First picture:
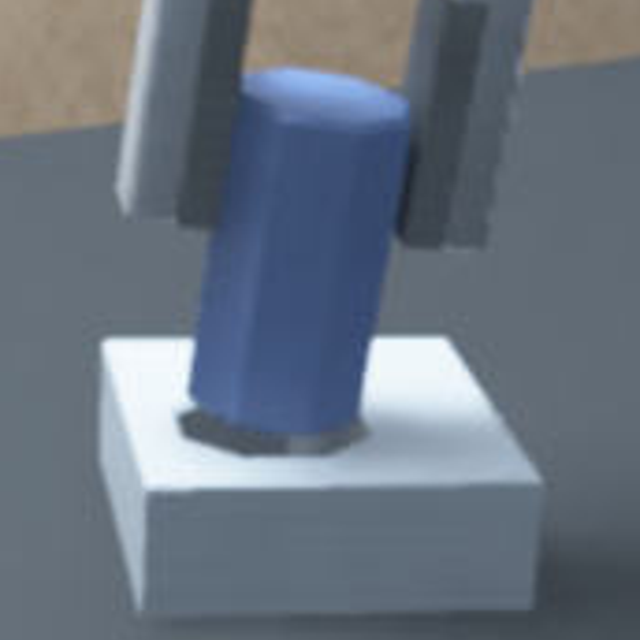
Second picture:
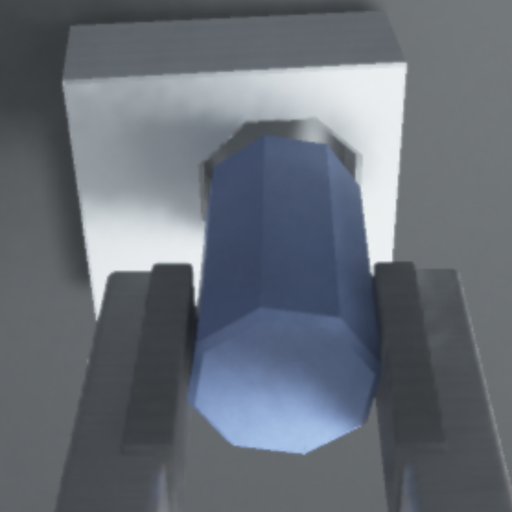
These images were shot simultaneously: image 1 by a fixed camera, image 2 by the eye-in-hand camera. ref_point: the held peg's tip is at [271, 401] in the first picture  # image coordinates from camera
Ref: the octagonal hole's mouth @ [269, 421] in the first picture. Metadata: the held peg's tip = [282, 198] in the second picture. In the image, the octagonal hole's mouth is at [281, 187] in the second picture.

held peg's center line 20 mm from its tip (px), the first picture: [291, 280]
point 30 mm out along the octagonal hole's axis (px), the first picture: [280, 235]
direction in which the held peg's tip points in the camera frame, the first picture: [-0.15, 0.93, 0.34]
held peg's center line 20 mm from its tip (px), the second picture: [283, 264]
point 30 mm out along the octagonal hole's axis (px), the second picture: [299, 295]
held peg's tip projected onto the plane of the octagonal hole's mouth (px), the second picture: [280, 187]
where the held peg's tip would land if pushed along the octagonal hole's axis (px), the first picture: [270, 421]
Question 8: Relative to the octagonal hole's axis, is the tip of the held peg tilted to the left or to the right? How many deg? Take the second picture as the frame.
5° right
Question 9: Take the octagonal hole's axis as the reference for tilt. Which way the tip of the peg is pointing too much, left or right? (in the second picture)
It points too much to the right.
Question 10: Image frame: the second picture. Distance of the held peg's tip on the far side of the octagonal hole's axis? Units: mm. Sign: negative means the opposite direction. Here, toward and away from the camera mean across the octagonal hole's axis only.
0
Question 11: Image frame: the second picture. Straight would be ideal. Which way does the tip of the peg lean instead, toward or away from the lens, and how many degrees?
Away from the lens, 4°
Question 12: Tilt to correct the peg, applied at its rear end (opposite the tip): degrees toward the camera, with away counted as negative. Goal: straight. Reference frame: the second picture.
-4°
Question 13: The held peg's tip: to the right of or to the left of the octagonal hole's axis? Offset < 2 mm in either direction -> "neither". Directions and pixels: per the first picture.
neither
